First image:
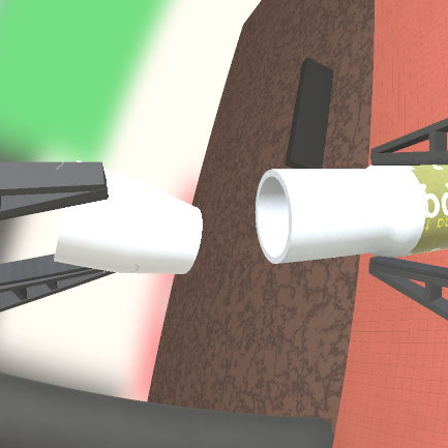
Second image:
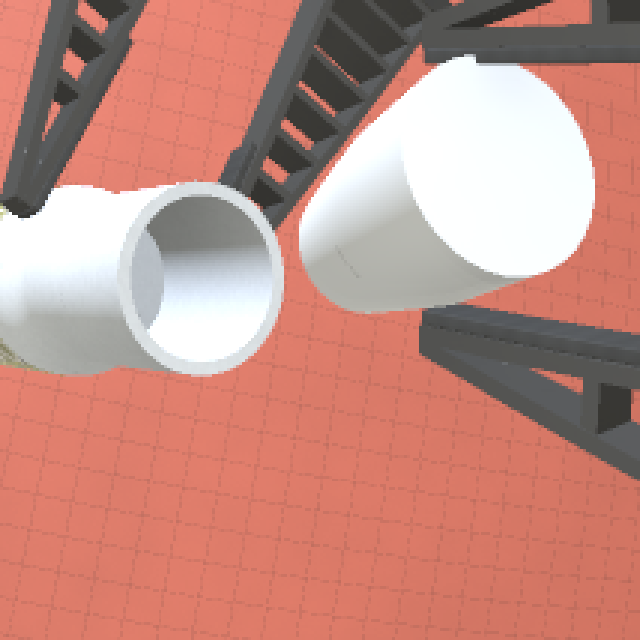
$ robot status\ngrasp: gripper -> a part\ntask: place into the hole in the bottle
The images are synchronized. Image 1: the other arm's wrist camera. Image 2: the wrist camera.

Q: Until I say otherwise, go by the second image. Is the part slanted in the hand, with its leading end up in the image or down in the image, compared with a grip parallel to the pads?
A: Down
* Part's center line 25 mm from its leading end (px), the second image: x=498, y=165
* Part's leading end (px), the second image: x=360, y=246
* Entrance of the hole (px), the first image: x=271, y=216
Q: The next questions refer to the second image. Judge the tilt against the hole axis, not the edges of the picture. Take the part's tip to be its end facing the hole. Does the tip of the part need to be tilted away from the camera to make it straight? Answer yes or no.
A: no
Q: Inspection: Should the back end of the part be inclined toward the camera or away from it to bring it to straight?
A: The back end should be inclined 10° away from the camera.
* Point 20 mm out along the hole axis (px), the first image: x=185, y=220
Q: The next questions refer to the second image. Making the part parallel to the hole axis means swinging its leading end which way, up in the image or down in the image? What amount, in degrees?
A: Up, 13°
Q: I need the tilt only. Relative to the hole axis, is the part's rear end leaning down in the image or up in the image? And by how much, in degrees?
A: Up, 13°
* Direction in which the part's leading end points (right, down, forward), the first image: [0.85, 0.27, 0.45]
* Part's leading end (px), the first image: x=189, y=240
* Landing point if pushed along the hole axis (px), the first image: x=281, y=235
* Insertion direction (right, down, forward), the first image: [0.92, 0.00, 0.39]
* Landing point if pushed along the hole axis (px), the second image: x=248, y=253
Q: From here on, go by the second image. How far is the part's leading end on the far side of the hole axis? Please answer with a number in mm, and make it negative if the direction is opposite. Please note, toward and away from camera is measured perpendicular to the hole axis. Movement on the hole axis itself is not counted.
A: 6.1
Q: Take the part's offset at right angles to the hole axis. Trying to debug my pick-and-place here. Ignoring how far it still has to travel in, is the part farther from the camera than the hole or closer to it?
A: Farther
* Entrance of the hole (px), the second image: x=204, y=278
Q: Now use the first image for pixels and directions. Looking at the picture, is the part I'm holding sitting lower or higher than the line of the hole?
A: lower
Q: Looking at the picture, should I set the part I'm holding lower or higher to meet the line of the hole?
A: higher
